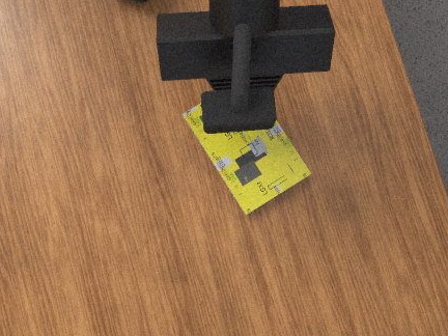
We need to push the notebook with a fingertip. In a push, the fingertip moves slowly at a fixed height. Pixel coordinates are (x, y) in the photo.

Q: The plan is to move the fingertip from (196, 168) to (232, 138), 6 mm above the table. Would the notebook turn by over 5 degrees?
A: Yes.
